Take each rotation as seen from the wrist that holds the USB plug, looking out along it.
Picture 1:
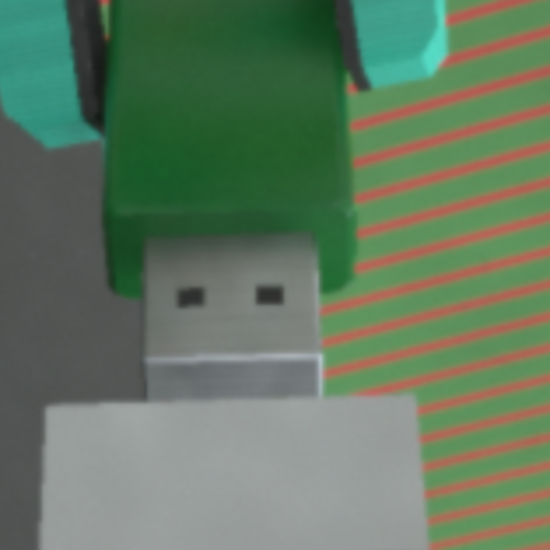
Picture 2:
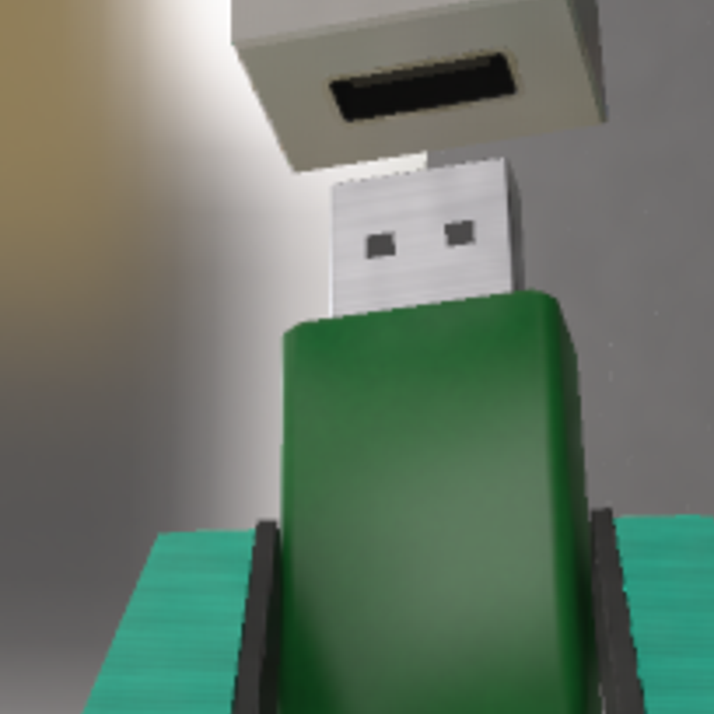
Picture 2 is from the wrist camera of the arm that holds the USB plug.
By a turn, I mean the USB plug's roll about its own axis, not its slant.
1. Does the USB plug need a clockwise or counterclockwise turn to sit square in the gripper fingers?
clockwise
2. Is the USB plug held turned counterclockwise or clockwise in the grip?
counterclockwise
